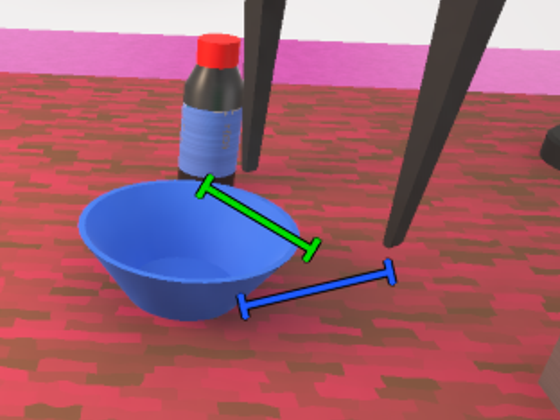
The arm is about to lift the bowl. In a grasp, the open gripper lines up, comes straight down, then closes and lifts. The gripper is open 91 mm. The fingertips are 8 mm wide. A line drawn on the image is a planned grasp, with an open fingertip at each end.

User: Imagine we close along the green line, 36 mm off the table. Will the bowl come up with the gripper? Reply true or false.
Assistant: false
